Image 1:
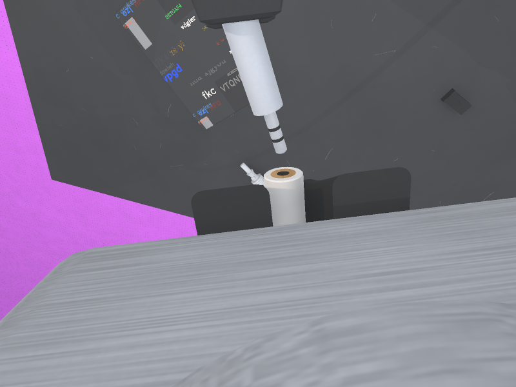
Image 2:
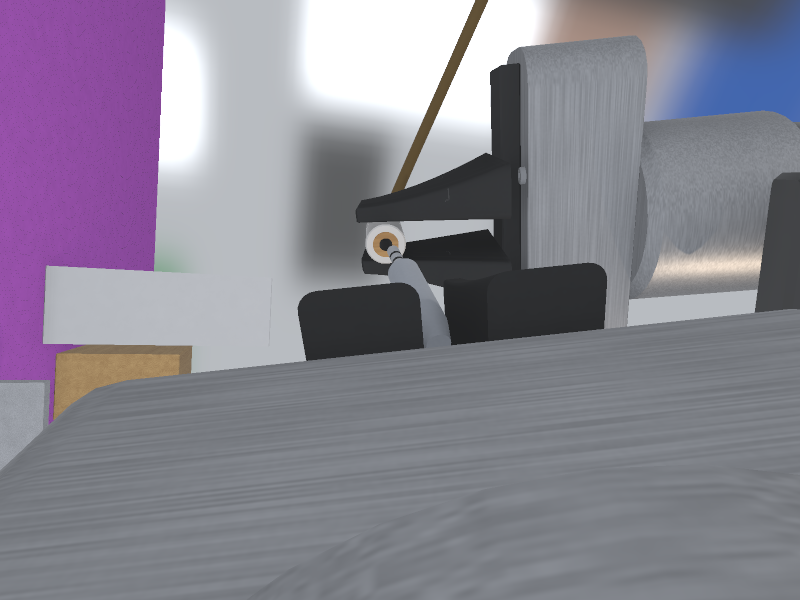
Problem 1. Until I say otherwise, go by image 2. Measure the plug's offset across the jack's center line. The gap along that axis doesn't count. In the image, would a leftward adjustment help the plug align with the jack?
Yes

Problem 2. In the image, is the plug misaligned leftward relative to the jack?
No

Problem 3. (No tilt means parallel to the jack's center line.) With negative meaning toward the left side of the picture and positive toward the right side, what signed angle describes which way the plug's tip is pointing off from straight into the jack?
-10°

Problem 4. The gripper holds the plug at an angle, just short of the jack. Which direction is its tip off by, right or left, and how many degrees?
Left, 10 degrees

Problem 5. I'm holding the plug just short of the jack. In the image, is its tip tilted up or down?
Up

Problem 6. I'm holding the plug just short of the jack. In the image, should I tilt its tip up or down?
Down
